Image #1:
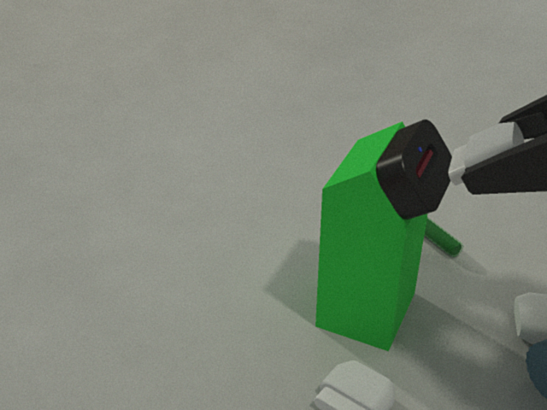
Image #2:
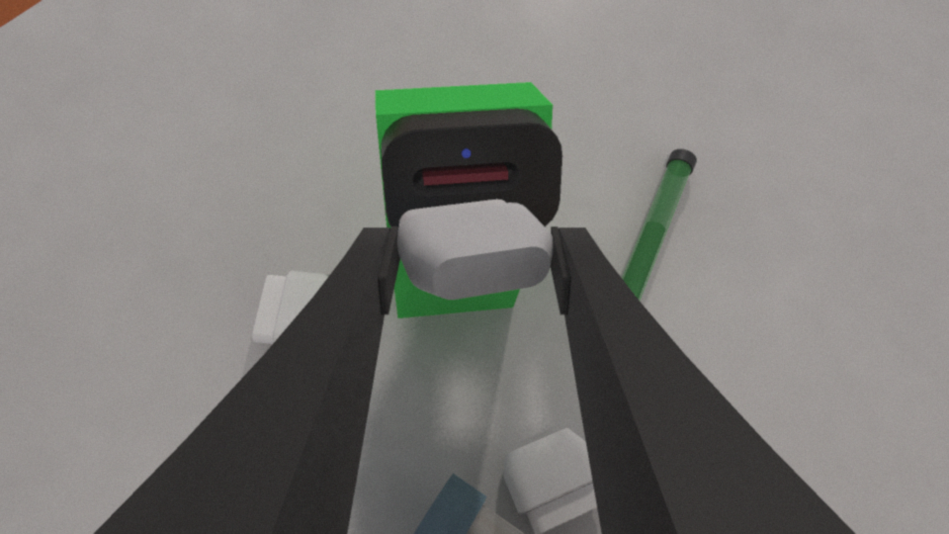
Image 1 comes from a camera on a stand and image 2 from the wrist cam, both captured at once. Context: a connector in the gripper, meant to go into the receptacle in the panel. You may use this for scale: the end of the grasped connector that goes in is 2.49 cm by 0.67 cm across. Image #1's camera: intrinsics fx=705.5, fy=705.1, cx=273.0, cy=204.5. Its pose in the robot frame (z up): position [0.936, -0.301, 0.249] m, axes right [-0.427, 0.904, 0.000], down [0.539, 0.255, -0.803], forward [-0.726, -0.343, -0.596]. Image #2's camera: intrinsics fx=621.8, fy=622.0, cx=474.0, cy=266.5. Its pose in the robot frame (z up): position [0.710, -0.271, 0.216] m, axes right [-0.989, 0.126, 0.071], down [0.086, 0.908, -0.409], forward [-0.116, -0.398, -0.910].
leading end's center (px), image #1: (455, 167)
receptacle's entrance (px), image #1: (427, 162)
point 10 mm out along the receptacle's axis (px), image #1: (448, 154)
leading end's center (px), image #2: (455, 218)
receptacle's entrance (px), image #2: (466, 179)
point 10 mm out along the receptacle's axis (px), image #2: (472, 196)
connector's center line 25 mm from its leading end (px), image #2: (491, 270)
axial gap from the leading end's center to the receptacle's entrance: 11.7 mm
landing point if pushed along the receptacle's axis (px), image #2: (449, 197)
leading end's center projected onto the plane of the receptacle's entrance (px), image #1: (429, 176)
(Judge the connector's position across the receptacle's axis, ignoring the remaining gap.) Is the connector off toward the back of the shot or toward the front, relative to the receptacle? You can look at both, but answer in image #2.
Toward the back
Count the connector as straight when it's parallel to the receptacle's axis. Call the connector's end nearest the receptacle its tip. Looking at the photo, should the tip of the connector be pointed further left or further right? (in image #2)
It should be pointed further right.
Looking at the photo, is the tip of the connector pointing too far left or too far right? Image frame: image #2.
It's pointing too far left.
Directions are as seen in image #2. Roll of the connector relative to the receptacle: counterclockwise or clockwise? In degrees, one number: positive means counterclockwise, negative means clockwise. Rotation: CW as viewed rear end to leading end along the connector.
-1
